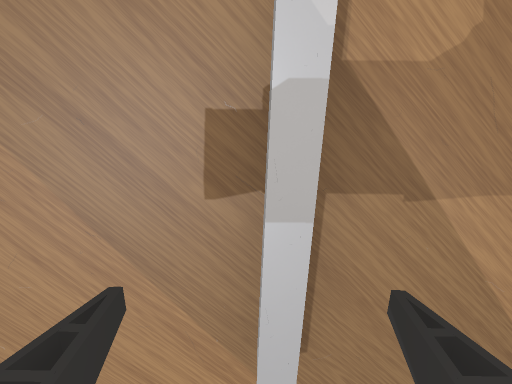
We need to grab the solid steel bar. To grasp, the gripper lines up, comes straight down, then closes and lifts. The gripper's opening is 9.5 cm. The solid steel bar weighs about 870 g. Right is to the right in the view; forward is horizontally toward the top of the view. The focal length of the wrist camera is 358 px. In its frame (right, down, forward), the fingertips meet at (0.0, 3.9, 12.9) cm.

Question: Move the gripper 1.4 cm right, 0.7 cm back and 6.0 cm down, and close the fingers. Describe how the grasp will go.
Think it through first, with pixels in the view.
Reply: Open fingertips: (194, 234) and (376, 236)
Their height above the table: 1.0 cm
Way in: clear.
The fingers overlap it by 1.4 cm from their tips.
Width at the pads: 2.2 cm
Once gripped, the pads press on it head-on.
Weight: about 870 g
Center of mass: (286, 223), 0.8 cm horizontally from the middle of where it's gripped
The pads can hold that.
Answer: It's held firmly, and lifts cleanly.

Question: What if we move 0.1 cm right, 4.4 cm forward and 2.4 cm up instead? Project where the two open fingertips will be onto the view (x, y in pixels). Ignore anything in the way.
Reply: (71, 220) and (451, 225)

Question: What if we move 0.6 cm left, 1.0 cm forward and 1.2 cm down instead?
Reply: (115, 257) and (364, 259)

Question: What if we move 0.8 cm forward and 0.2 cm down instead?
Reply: (123, 276) and (390, 279)
